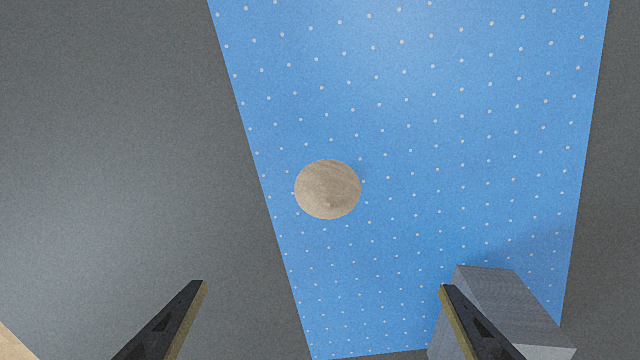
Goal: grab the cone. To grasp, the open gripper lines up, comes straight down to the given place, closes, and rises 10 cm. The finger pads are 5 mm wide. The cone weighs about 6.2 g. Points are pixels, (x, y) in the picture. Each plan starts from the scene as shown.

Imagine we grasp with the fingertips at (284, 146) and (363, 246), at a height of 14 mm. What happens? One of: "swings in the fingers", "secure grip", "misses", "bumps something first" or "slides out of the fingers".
slides out of the fingers

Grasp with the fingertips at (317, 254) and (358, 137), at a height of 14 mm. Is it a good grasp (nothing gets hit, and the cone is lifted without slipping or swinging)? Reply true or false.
false
